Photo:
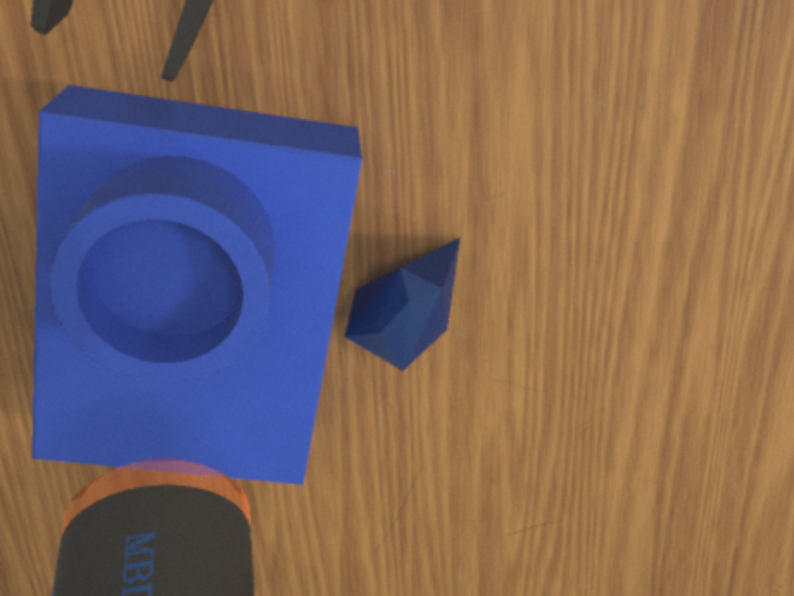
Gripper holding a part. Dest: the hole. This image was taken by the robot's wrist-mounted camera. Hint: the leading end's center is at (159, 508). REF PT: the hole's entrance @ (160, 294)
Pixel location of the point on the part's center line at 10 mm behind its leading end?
(156, 565)

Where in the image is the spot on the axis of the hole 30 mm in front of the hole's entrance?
(126, 385)

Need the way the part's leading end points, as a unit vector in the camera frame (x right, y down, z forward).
[-0.17, -0.55, 0.82]

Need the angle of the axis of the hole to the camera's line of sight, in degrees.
32°

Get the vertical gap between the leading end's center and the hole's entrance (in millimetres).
38.4 mm

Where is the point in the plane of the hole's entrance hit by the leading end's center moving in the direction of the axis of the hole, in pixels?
(193, 370)

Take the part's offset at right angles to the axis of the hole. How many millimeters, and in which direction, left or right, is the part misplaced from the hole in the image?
11.0 mm, right

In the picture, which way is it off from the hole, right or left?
right

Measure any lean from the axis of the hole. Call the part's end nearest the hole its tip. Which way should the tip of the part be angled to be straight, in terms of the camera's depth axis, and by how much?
Away from the camera, 9°

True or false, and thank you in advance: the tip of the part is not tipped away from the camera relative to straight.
True

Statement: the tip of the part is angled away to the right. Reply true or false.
false

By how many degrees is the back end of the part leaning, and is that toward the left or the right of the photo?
10°, toward the right.

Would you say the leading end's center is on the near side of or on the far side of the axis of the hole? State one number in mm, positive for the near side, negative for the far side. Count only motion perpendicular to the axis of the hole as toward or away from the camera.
-15.8

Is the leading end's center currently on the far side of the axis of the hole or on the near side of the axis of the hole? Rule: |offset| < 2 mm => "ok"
Far side
